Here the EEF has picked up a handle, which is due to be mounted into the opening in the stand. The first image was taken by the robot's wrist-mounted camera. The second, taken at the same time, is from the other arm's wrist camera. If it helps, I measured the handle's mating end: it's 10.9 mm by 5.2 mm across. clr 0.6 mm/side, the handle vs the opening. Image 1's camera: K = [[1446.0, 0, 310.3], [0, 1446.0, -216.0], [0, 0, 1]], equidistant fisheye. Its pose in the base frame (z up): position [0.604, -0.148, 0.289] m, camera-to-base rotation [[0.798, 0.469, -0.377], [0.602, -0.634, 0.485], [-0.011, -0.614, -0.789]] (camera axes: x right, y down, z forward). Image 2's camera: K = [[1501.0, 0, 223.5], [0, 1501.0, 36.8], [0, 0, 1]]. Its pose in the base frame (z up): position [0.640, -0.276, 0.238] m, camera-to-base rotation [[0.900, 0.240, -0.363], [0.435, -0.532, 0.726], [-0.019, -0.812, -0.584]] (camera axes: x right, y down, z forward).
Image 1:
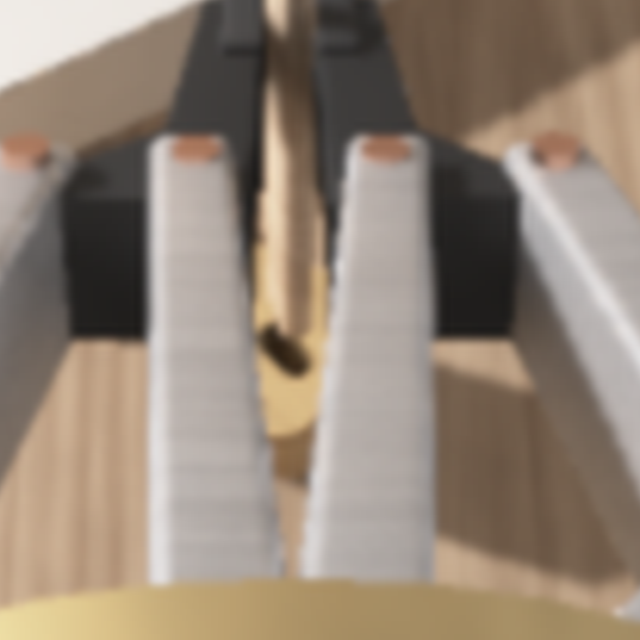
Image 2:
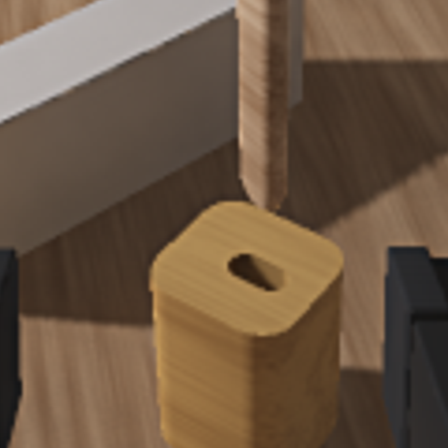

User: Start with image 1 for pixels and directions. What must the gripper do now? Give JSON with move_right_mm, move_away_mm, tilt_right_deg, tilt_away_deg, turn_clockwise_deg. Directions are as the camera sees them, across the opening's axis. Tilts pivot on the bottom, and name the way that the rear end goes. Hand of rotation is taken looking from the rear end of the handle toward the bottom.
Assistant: {"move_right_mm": -1.4, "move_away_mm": -0.7, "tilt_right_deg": -2, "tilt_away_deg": -6, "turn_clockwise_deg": -23}
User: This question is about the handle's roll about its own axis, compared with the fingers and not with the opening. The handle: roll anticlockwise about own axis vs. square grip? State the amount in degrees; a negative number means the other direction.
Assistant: 20
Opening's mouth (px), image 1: (285, 349)
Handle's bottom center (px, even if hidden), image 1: (290, 318)
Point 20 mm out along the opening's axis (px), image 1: (281, 316)
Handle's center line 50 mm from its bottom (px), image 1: (289, 176)
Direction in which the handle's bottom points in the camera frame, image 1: [-0.01, 0.69, 0.72]
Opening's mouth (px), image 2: (258, 272)
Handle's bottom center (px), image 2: (264, 201)
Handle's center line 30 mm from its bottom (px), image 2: (263, 55)
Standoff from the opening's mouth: 16 mm
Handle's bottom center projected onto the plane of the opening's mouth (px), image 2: (264, 267)
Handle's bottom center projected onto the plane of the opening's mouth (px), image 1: (292, 345)
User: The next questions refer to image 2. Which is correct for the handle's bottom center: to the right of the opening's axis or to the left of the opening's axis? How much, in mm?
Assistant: Right, 1 mm
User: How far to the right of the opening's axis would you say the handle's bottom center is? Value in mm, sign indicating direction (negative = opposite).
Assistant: 1
